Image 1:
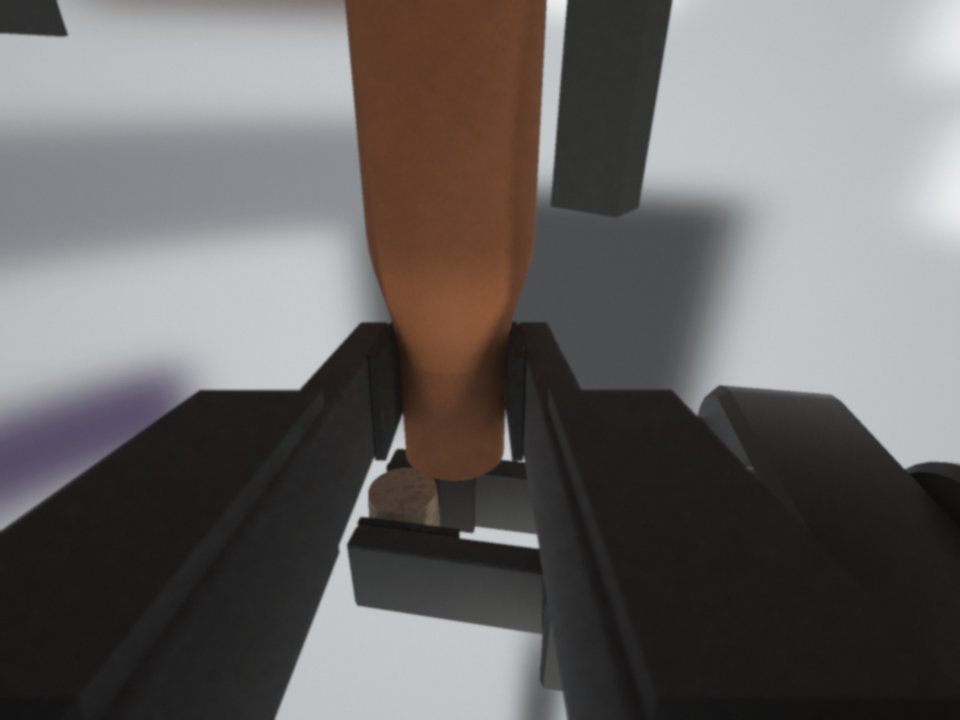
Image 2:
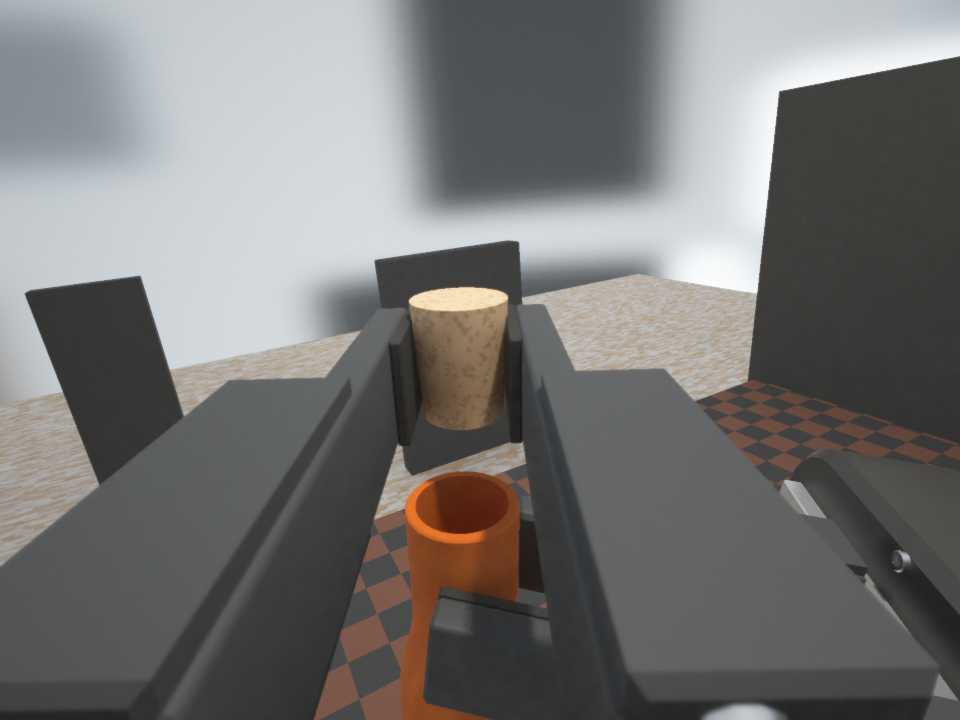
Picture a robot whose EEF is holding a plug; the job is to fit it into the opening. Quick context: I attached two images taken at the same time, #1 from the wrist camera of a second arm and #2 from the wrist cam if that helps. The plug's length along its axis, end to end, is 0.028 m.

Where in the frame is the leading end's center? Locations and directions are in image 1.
(402, 489)
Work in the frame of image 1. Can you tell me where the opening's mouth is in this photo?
(455, 449)
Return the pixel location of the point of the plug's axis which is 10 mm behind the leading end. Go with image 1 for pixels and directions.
(404, 516)
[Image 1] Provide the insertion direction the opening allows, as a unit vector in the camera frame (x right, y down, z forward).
[0.01, -0.90, -0.43]
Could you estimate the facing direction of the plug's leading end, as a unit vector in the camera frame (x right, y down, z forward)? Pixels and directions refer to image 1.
[0.01, -0.89, -0.45]
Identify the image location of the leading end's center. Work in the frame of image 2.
(463, 411)
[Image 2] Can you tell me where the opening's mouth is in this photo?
(462, 502)
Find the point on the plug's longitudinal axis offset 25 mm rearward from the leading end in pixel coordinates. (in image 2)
(459, 311)
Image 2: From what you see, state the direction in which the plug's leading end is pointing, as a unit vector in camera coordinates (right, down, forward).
[0.03, 0.94, 0.35]
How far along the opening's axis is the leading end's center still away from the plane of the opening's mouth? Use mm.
15.1 mm
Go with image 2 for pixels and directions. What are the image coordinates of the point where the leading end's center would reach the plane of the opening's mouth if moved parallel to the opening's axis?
(465, 465)
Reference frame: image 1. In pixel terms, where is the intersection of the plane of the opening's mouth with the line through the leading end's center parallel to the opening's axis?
(398, 444)
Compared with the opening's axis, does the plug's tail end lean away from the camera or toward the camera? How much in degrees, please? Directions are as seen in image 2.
0°
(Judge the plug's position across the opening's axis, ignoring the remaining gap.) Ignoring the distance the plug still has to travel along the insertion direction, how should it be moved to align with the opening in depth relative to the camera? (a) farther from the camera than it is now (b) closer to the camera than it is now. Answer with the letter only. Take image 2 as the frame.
b
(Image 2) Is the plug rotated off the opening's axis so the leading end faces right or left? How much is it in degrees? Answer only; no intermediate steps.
right, 1°
